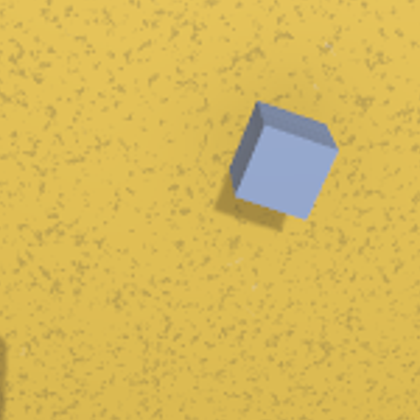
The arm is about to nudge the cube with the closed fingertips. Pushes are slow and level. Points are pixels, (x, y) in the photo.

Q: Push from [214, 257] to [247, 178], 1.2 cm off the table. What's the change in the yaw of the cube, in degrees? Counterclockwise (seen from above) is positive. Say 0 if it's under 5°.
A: -30
